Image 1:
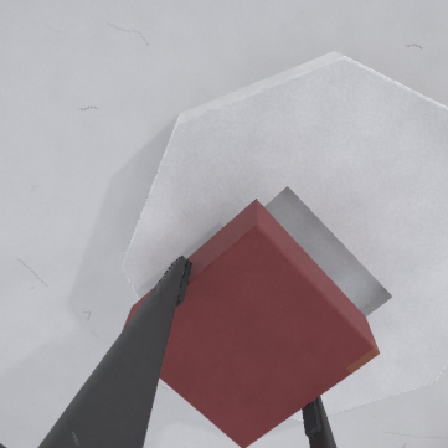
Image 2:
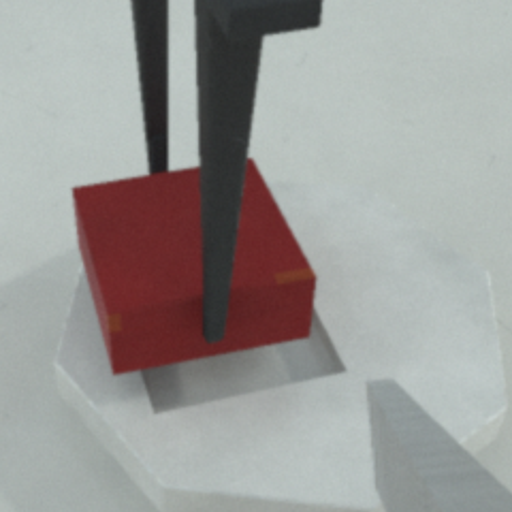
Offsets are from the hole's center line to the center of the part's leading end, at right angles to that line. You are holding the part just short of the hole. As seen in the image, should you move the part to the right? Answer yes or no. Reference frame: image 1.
Yes
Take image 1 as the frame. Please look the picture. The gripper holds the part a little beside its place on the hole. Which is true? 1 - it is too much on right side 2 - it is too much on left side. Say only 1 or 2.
2
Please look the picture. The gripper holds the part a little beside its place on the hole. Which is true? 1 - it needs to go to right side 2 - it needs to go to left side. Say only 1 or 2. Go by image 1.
1
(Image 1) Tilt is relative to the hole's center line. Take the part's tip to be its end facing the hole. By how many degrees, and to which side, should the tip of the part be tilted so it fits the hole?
1.7° to the left
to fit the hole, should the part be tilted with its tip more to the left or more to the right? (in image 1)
left
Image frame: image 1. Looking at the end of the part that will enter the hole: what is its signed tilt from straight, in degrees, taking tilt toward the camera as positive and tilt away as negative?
-2.6°
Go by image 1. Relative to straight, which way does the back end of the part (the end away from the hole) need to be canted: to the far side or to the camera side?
Far side
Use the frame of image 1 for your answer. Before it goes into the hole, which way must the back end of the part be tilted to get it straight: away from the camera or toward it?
The back end must be tilted 2.6° away from the camera.
